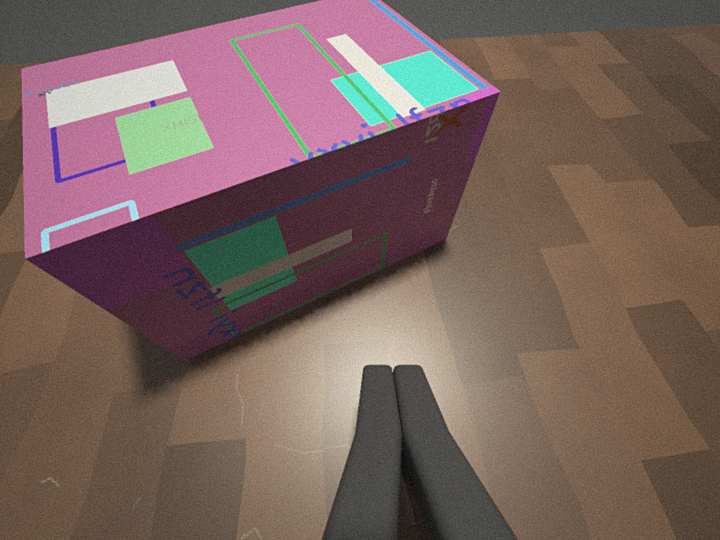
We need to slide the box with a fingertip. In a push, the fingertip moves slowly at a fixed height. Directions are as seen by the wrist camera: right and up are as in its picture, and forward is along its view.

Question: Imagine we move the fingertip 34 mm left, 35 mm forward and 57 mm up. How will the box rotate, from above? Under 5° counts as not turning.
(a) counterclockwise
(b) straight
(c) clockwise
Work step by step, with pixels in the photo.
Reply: The push goes from [392, 386] to [303, 223].
In the photo, it goes mostly up.
The center of mass is at [277, 171]. Projected to the push's height, it's at [283, 193].
The push's line passes through the center of mass.
Pushing up, through the center of mass, slides it with almost no turn.
Answer: b
